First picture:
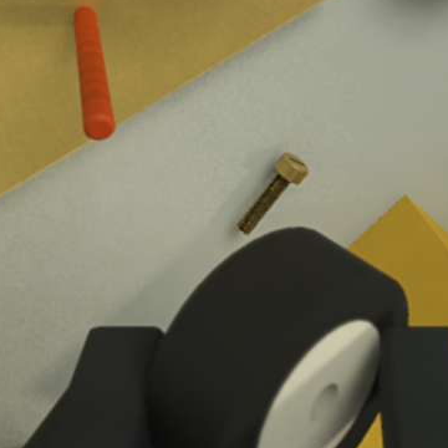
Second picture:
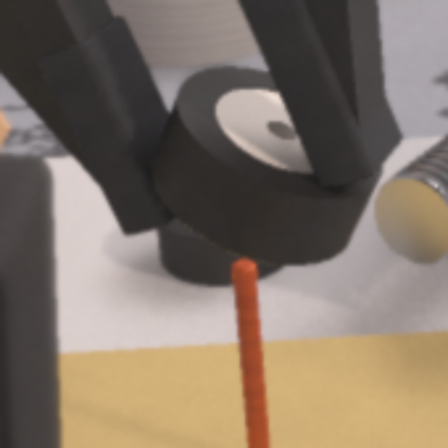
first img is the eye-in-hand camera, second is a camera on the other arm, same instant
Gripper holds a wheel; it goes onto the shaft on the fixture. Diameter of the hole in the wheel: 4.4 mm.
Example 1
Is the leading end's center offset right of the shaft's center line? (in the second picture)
Yes
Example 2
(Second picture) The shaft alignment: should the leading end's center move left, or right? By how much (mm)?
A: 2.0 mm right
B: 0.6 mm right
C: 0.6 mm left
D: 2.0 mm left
D
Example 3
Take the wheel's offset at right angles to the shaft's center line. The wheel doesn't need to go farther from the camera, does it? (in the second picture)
Yes, it does.
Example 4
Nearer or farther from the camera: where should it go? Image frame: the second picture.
farther
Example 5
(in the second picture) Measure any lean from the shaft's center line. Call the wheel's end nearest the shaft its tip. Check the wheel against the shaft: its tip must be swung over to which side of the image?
Right
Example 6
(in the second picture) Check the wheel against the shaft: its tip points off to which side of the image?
Left
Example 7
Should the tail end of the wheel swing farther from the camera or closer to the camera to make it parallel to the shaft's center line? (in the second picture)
Farther
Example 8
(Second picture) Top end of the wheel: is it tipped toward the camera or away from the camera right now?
toward
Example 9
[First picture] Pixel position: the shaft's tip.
[99, 129]
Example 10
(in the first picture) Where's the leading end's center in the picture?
[250, 339]
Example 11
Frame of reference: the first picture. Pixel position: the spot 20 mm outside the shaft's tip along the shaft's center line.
[113, 231]
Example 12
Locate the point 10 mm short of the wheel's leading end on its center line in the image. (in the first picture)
[309, 389]
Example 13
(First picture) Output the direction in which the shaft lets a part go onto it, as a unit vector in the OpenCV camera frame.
[-0.35, -0.46, 0.81]
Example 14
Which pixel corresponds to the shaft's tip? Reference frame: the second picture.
[243, 263]
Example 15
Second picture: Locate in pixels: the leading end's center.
[251, 200]
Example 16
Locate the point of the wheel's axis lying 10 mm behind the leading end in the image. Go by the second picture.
[276, 143]
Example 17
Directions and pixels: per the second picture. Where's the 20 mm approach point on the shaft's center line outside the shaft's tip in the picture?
[233, 147]
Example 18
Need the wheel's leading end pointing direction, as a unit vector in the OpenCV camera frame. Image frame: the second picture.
[-0.37, 0.76, 0.54]
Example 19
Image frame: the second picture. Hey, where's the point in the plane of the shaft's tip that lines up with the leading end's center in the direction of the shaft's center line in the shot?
[262, 334]
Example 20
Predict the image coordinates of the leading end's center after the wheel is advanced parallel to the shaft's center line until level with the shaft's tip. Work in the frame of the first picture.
[211, 223]
